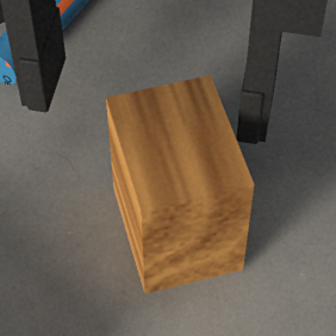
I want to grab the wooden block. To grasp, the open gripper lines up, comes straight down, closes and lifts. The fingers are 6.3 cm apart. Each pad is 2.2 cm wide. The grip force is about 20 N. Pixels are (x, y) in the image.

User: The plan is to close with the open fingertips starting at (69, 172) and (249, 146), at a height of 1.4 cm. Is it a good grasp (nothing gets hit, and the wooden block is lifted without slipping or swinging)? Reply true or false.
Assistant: true
